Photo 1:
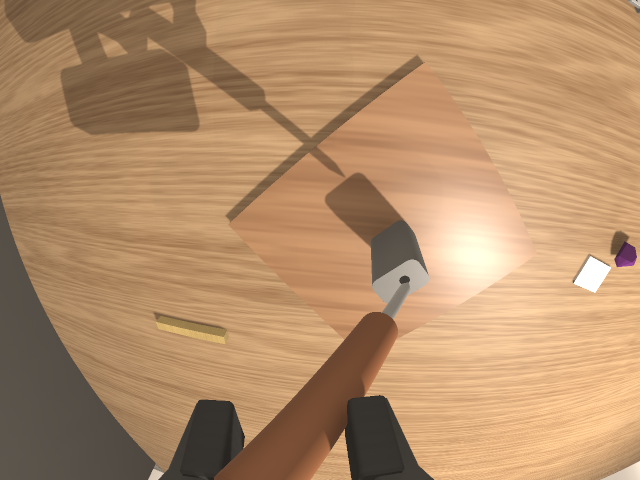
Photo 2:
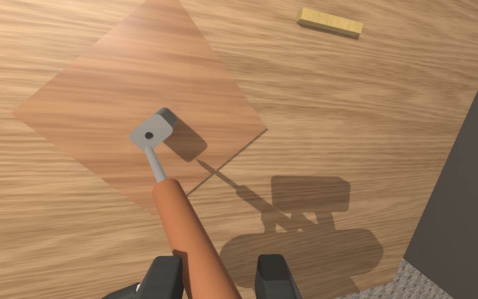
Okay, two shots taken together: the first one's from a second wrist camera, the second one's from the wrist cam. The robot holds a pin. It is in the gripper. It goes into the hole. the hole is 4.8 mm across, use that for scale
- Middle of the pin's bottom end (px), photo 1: (408, 283)
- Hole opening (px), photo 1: (404, 280)
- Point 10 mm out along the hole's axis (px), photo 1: (407, 293)
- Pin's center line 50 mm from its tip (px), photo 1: (369, 343)
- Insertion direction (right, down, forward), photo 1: [0.13, -0.45, 0.89]
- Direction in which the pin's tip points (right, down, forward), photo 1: [0.46, -0.20, 0.87]
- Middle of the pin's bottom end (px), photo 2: (146, 145)
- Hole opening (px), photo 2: (149, 135)
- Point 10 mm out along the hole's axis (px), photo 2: (145, 140)
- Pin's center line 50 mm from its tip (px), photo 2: (172, 202)
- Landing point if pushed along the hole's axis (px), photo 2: (149, 141)
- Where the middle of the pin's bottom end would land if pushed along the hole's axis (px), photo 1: (406, 273)
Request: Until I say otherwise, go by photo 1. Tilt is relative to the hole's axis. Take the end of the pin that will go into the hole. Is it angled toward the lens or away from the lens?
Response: Away from the lens
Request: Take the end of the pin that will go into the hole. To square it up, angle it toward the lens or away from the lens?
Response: Toward the lens
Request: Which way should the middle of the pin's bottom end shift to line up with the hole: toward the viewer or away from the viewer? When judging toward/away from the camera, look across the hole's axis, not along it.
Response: Away
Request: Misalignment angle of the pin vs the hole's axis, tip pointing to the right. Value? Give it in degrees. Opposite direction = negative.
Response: 15
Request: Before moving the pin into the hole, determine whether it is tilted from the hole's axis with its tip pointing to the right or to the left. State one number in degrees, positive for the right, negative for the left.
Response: 15
